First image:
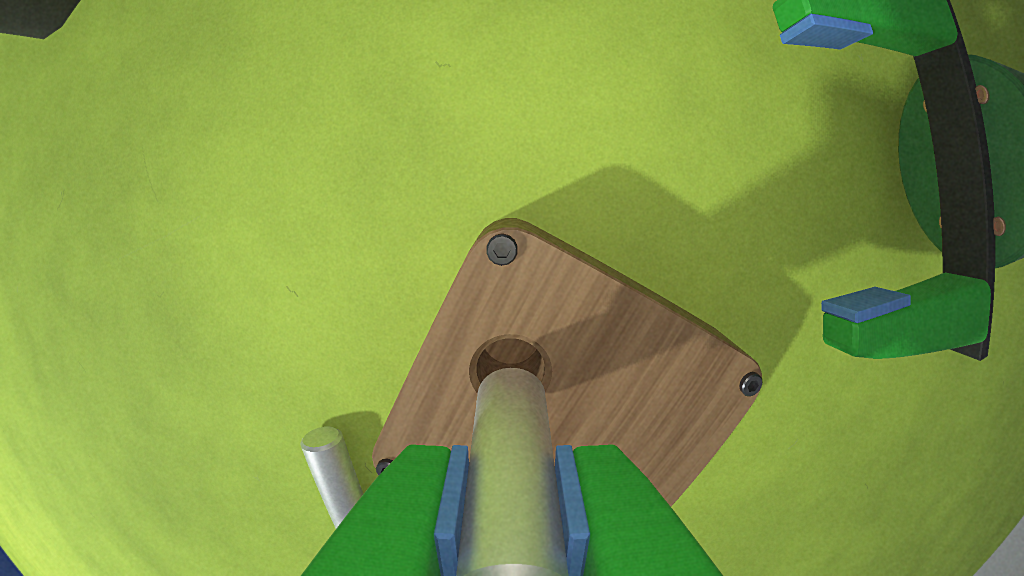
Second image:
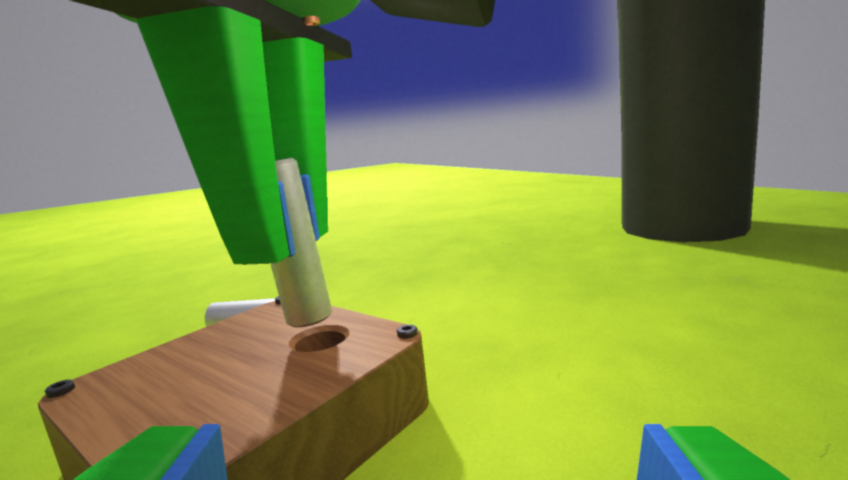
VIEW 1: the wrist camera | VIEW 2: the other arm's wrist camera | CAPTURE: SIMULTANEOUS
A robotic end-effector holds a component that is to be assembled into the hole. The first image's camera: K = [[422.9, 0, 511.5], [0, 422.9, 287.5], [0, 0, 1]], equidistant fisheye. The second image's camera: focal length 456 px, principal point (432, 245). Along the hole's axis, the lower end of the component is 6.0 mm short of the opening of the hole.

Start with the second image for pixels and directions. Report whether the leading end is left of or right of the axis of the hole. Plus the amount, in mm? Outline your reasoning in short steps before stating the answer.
Leading end at (310, 318), hole at (319, 337)
Gap along the axis ≈ 6.0 mm
Pushed straight in, it lands at (313, 337)
Its miss has a component of 6.0 px left
Scale that way ≈ 3.54 px/mm
Offset = 6.0 / 3.54 = 1.7 mm
Answer: left, 1.7 mm
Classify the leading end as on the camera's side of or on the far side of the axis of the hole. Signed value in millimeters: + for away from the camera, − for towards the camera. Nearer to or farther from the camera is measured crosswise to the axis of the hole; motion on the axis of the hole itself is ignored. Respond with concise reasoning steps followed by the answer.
The second image: leading end at (310, 318), hole at (319, 337)
The first image: leading end at (511, 394), hole at (510, 373)
Let g be the gap along the axis, d the offset away from the second image's camera, and s the offset to the right in the second image
s ≈ -1.7 mm
In the second image it looks 5.8 mm out along the axis: 0.92 g + 0.4 d = 5.8
In the first image it looks 0.2 mm across the axis (right is positive): -0.88 d - 0.47 s = 0.2
Solving: g = 6.0 mm, d = 0.7 mm
Answer: 0.7
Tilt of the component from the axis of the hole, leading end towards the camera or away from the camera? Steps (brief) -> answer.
If it were straight, the component would be seen about 69° from end-on
It's seen about 71° from end-on
Its tail end leans 71 - 69 = 2° away from the camera, so its leading end points towards the camera
Answer: towards
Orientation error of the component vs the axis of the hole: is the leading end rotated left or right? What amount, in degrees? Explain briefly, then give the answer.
Leading end at (310, 318)
10 mm back along its center line: (302, 286)
If it were straight, that would be at (304, 286)
The difference has a component of 2.4 px left
At about 3.65 px/mm, that's 2.4 / 3.65 = 0.7 mm
Its tail end leans asin(0.7 / 10) = 4° that way, so its leading end points right
Answer: right, 4°
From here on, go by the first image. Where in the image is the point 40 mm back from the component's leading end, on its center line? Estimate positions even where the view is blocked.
(512, 563)
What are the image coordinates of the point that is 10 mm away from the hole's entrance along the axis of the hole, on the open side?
(510, 395)
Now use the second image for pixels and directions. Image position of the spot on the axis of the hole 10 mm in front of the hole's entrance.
(314, 305)
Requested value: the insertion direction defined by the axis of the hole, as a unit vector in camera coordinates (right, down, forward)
[0.10, 0.96, 0.25]
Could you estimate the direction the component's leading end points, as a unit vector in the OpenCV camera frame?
[0.17, 0.96, 0.24]
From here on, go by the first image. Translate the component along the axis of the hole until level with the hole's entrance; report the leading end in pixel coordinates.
(511, 380)
